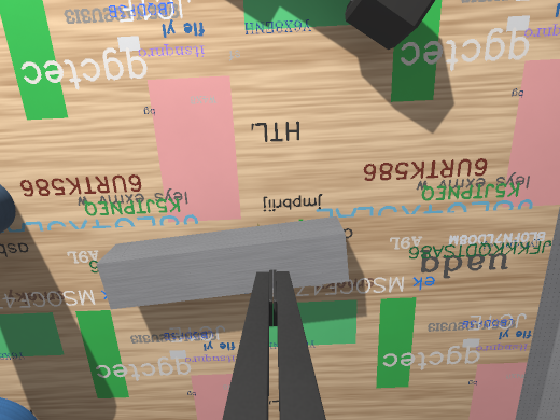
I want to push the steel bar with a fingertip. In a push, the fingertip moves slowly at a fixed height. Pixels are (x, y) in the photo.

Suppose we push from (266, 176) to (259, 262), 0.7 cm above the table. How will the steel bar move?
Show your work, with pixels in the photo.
In the photo, it goes mostly down.
The center of mass is at (226, 261). Projected to the push's height, it's at (228, 256).
The push's line passes right of the center of mass.
Pushing down, right of the center of mass, turns it clockwise.
Answer: It slides, and turns clockwise by about 20° (seen from above).
